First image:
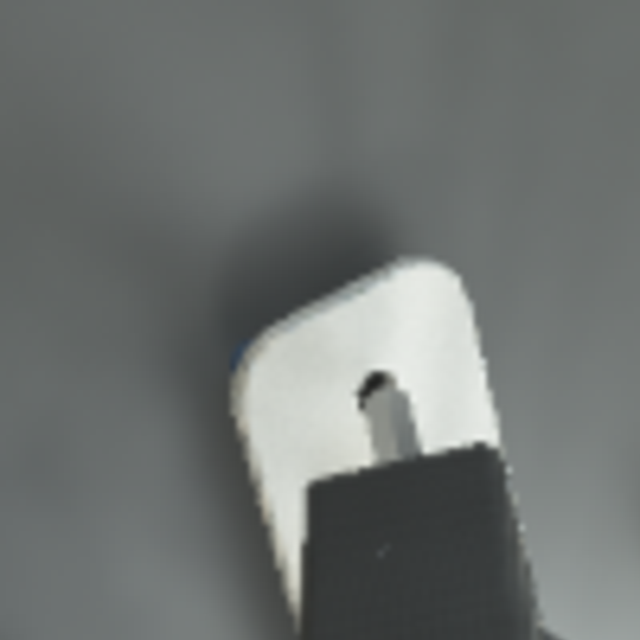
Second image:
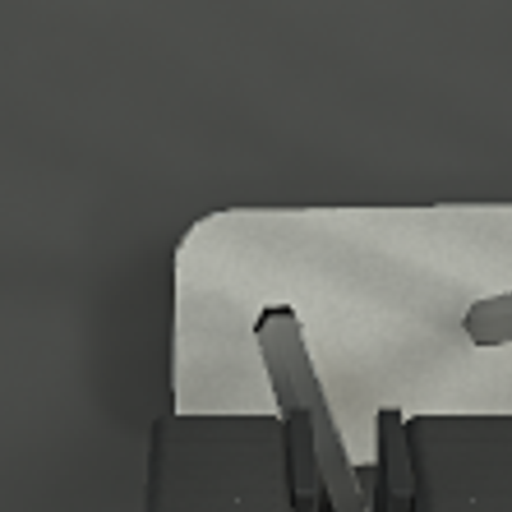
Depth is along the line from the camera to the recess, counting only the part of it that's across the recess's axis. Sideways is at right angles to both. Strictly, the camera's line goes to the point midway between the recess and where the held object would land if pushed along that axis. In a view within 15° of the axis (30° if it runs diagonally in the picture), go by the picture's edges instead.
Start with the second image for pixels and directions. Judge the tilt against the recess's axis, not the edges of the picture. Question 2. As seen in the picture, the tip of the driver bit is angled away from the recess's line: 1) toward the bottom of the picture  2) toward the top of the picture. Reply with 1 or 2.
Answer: 2
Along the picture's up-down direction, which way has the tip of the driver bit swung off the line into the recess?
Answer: Upward
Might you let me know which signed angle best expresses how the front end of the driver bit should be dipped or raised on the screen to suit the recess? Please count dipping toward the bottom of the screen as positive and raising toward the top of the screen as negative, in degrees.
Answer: +28°
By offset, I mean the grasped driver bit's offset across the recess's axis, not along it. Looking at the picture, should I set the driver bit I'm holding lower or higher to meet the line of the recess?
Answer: higher
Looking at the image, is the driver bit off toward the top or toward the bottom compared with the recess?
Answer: It's off toward the bottom of the image.
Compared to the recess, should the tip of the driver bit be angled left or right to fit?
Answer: Right.
